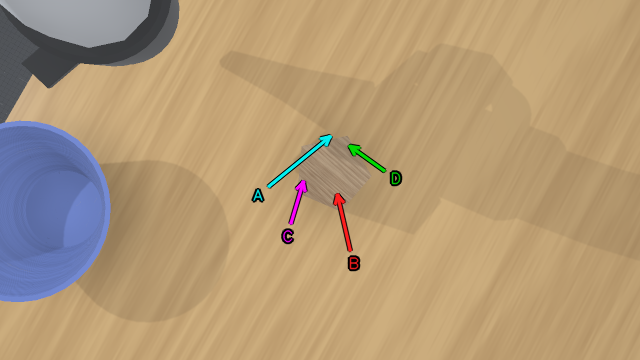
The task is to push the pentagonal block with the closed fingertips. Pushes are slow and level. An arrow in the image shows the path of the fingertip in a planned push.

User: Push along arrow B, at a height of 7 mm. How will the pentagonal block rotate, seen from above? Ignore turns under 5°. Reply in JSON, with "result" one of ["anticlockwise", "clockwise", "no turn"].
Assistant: {"result": "no turn"}

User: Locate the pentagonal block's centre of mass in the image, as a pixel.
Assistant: (331, 174)
